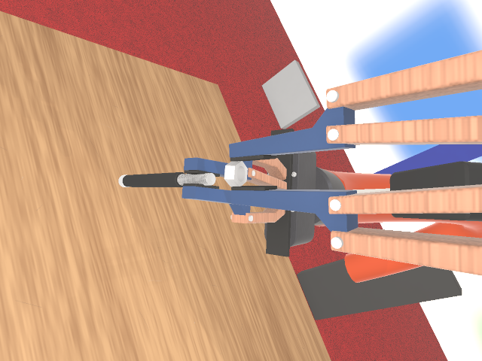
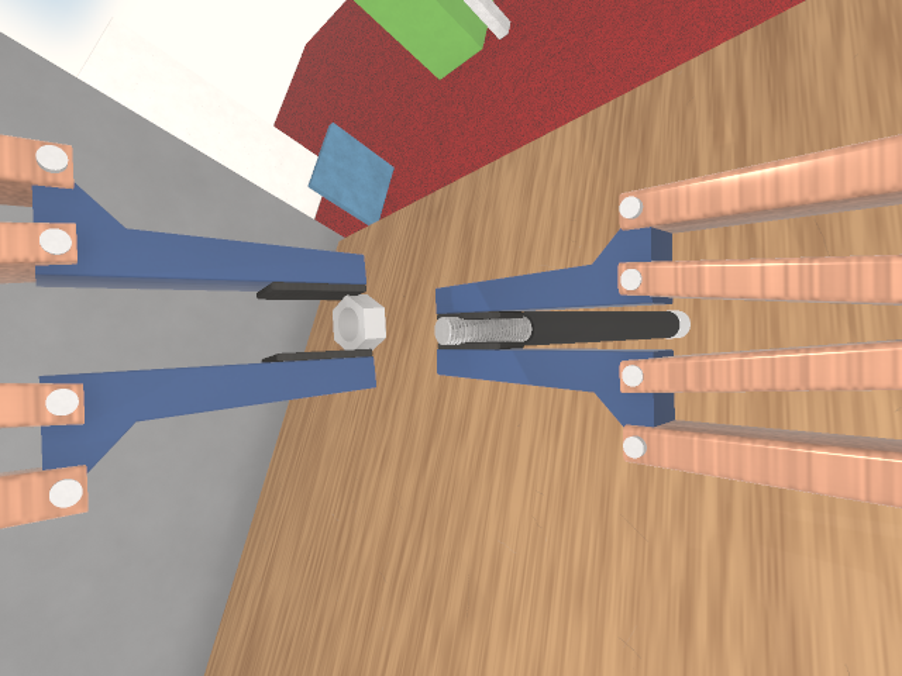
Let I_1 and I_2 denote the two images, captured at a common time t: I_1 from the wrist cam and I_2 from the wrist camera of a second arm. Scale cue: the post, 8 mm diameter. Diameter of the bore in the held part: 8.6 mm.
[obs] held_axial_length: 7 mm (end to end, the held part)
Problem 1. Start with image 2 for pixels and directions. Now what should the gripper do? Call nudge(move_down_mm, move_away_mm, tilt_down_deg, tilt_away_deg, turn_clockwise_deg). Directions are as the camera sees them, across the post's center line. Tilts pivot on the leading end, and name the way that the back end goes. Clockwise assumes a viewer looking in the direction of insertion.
nudge(2.5, -3.4, -2, 10, 0)
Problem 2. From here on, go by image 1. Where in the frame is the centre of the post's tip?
(211, 179)
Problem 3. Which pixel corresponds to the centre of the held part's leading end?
(231, 173)
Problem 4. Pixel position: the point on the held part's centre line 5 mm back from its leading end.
(238, 173)
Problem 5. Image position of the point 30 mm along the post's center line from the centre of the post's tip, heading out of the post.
(247, 178)
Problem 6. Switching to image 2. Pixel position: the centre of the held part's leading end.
(370, 323)
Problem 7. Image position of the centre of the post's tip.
(442, 331)
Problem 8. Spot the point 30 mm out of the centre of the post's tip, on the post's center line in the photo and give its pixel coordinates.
(341, 334)
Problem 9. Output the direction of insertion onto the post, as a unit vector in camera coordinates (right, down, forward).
[0.80, -0.03, 0.60]
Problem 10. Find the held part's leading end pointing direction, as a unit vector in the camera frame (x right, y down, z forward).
[0.68, -0.06, 0.73]
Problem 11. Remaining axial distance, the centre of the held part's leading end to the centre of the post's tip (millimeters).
20 mm
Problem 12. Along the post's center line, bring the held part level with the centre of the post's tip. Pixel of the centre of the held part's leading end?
(434, 322)
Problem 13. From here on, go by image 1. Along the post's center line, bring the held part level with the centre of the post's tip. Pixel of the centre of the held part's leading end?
(207, 174)
